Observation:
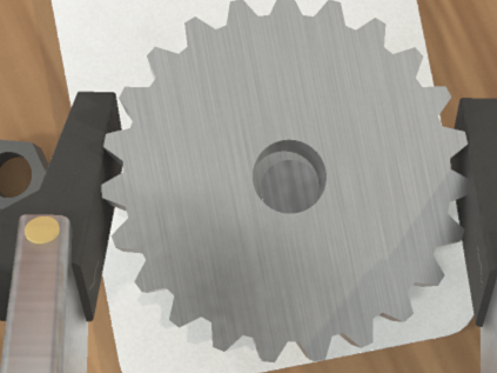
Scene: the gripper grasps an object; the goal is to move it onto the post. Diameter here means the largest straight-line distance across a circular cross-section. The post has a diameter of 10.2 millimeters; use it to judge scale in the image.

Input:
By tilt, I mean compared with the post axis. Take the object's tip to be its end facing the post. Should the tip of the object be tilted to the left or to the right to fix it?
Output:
The tip should be tilted to the right.
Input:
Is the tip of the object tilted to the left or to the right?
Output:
The tip is tilted to the left.
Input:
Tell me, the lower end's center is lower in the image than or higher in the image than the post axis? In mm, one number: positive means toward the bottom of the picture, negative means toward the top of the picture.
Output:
0.6
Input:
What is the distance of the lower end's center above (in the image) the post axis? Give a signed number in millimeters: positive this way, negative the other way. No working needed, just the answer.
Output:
-0.6
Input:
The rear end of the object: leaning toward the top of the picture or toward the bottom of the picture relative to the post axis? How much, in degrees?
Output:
0°
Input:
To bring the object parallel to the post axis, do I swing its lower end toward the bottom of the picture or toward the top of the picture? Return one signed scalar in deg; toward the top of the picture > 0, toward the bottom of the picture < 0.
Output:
0
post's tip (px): (289, 188)
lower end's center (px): (284, 185)
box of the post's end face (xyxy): [260, 159, 319, 218]
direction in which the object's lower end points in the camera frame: [-0.09, 0.05, 0.99]
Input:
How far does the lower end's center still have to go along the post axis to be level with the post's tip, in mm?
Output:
Hard to tell when looking along the axis: probably 6 to 23 mm. A side view would help.
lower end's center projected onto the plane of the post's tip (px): (284, 192)
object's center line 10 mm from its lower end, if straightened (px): (284, 177)
